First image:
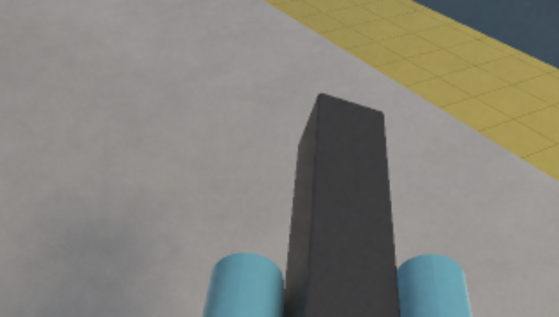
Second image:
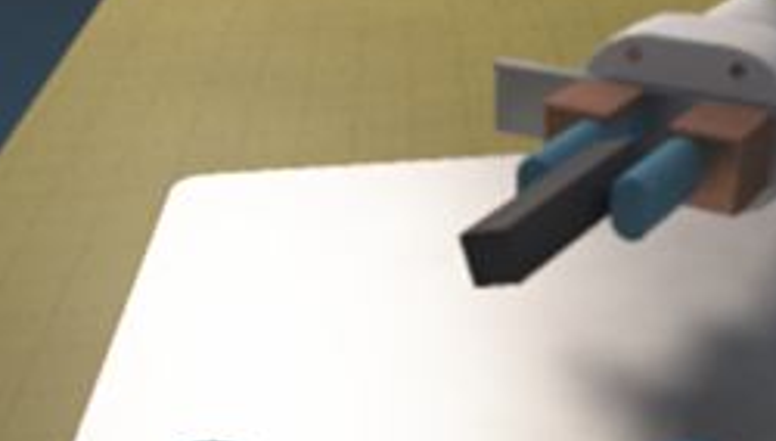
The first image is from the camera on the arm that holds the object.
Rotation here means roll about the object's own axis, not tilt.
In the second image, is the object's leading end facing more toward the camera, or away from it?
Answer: Toward

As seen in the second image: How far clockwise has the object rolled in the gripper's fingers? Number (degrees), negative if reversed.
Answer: -19
